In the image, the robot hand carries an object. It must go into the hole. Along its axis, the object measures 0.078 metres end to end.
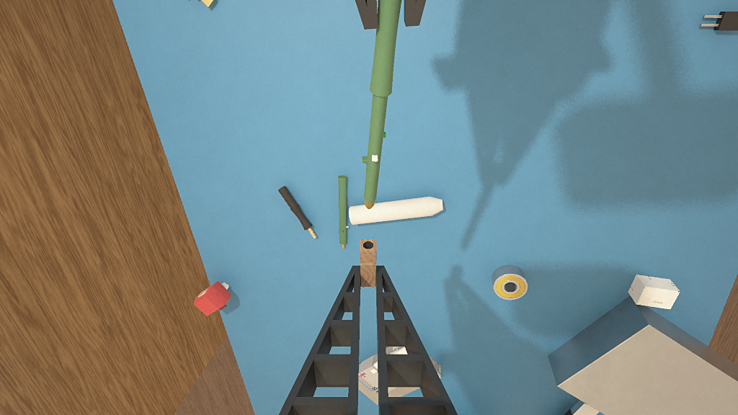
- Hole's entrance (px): (368, 245)
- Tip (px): (368, 207)
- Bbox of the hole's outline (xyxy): [363, 241, 373, 249]
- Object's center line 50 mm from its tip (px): (381, 79)
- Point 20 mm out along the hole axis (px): (368, 207)
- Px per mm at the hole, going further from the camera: 1.8
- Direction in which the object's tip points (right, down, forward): [-0.07, 0.75, 0.65]
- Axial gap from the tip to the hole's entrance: 18.1 mm
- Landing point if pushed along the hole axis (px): (368, 241)
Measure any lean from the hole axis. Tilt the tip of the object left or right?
Right
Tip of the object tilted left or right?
Left
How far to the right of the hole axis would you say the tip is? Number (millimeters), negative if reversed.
0.3
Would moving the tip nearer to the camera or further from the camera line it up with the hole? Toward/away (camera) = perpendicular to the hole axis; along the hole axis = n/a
Nearer
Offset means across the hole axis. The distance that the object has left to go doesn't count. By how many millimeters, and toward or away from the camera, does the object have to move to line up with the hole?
2.2 mm toward the camera.
